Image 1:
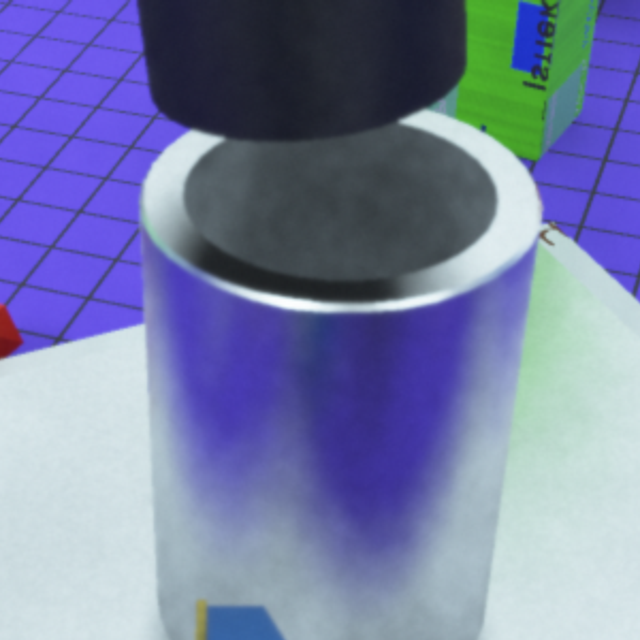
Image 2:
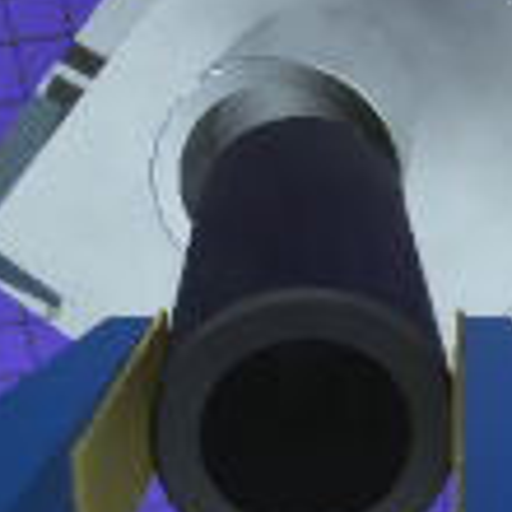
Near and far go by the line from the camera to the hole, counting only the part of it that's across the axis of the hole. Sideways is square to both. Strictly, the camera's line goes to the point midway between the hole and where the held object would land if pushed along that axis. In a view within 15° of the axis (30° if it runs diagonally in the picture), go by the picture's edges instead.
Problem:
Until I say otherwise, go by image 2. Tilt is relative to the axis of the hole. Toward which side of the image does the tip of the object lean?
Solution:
Left

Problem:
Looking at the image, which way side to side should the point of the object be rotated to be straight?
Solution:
Right

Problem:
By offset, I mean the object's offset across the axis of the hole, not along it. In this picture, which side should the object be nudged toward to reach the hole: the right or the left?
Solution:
It should be nudged toward the left.

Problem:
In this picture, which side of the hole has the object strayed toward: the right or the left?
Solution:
It has strayed toward the right.

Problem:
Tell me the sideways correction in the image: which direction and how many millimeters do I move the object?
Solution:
Left, 4.7 mm
